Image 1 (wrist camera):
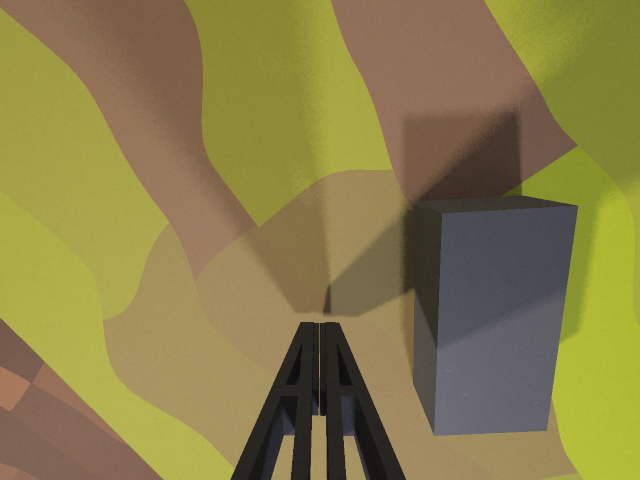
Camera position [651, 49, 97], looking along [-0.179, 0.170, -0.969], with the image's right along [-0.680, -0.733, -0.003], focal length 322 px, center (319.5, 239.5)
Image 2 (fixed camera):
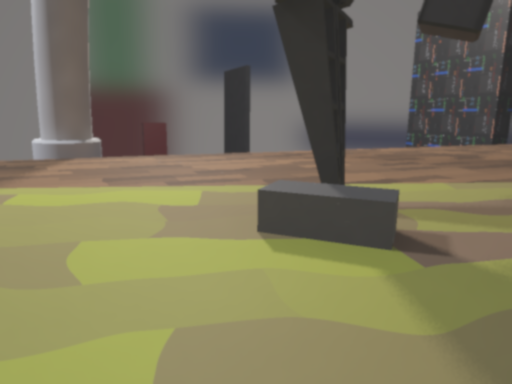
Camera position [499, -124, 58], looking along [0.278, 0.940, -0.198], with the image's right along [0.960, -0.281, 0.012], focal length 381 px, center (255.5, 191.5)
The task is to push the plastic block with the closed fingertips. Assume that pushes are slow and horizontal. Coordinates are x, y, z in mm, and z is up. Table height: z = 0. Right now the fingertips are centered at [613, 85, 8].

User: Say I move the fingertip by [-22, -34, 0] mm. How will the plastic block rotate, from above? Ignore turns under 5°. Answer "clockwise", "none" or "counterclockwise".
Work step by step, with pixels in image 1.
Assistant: The push goes from [319, 334] to [451, 312].
In image 1, it goes mostly right.
The center of mass is at [479, 312]. Projected to the push's height, it's at [474, 307].
The push's line passes through the center of mass.
Pushing right, through the center of mass, slides it with almost no turn.
Answer: none

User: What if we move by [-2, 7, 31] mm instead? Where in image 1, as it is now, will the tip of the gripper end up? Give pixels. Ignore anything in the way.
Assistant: [302, 431]

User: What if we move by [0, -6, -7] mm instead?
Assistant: [333, 313]
